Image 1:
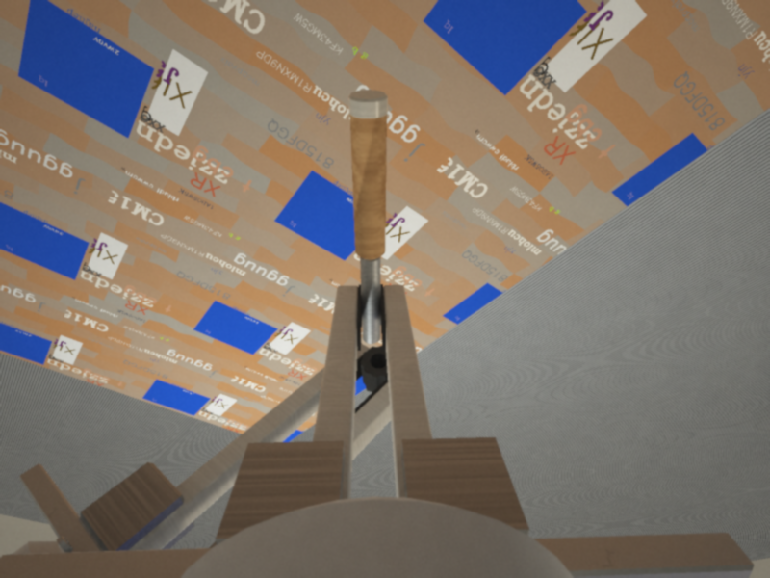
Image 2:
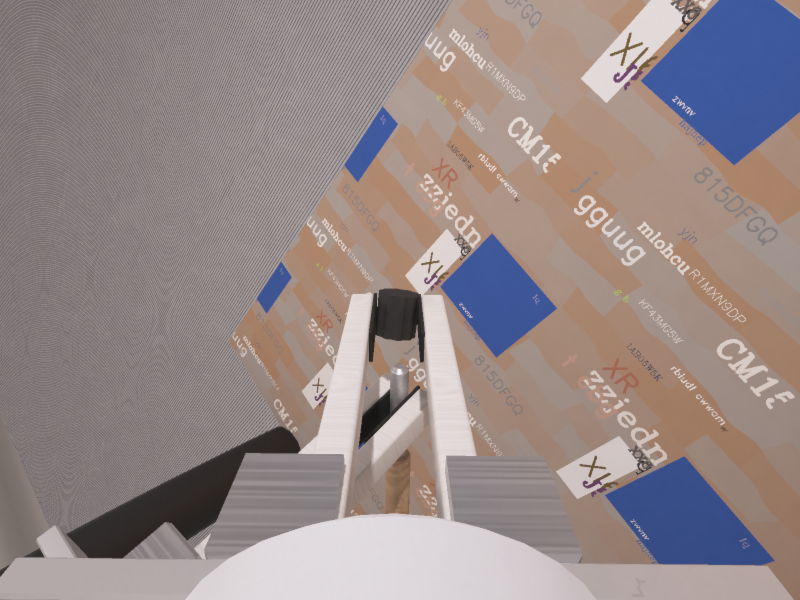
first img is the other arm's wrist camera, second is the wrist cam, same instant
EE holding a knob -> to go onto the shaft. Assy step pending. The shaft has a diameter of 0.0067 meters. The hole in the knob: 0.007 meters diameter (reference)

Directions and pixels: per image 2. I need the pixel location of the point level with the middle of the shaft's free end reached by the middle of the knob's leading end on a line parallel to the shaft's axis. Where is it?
(394, 363)
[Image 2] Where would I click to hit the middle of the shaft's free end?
(399, 366)
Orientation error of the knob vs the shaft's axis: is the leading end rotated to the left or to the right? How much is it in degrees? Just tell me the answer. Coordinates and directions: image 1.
Left, 2°
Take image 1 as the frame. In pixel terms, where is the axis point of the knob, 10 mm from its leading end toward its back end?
(379, 373)
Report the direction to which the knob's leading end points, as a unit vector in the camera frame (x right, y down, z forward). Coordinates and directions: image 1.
[-0.02, -0.65, -0.76]
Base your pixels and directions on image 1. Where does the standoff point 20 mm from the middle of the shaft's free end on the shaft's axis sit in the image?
(372, 376)
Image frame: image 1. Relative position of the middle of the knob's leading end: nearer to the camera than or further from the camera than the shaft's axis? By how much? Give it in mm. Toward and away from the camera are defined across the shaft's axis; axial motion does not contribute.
Further, 0.4 mm
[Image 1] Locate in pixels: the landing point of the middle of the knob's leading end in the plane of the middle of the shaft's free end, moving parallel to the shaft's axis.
(378, 339)
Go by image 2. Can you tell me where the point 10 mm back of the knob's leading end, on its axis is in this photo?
(398, 306)
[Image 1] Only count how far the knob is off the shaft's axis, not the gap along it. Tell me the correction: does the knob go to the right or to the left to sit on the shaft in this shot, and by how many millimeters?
To the left, 2.8 millimeters
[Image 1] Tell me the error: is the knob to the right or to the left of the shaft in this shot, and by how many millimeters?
To the right, 2.8 millimeters
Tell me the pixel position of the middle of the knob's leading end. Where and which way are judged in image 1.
(378, 360)
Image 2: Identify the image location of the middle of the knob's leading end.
(394, 334)
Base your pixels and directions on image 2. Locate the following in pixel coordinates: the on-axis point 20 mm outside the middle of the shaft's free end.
(400, 314)
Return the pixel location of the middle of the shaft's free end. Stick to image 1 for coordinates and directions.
(371, 340)
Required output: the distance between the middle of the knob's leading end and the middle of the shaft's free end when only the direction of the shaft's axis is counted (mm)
11.4 mm
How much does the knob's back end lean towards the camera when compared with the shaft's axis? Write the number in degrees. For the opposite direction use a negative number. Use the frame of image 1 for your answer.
-12
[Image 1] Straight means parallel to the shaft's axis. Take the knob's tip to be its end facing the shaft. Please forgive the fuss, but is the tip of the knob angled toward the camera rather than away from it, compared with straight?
Yes
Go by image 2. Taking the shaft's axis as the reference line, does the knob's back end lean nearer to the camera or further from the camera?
Further
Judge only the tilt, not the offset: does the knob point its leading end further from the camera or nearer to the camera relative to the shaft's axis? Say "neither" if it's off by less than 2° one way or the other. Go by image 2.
Nearer
